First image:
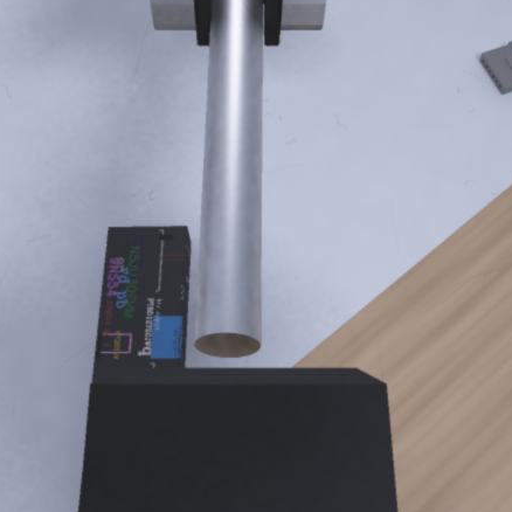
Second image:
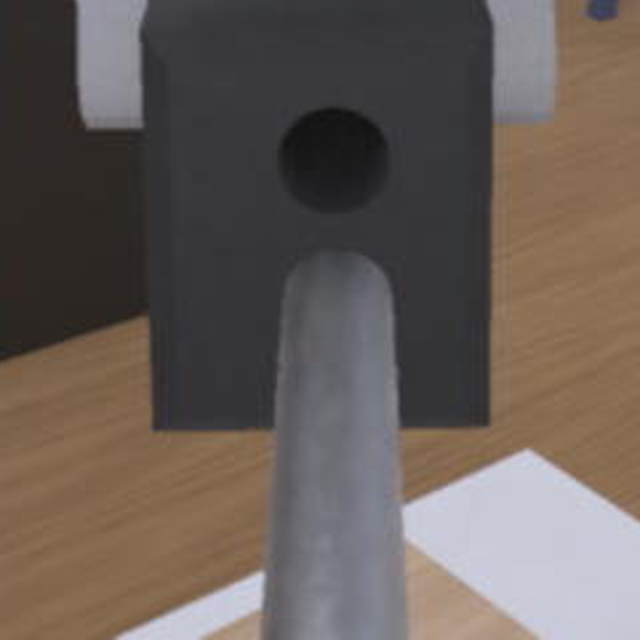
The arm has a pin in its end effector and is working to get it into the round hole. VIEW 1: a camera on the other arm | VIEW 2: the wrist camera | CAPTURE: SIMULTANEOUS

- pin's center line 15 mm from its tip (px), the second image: (336, 461)
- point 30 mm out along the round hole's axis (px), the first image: (229, 88)
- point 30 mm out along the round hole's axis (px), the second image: (343, 446)
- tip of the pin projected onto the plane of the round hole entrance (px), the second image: (336, 253)
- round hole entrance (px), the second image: (333, 160)
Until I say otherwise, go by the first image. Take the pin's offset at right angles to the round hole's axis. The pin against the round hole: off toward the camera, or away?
away
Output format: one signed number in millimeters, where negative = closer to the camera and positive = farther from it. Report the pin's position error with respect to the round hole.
5.7
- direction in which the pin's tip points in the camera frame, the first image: [-0.02, 0.89, -0.46]
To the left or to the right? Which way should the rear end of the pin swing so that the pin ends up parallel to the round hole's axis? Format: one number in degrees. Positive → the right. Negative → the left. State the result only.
-1
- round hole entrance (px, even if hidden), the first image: (227, 390)
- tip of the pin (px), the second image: (337, 299)
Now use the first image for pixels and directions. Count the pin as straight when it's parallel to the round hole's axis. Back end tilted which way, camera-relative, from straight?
Away from the camera.
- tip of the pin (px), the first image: (227, 345)
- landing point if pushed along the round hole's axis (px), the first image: (227, 409)
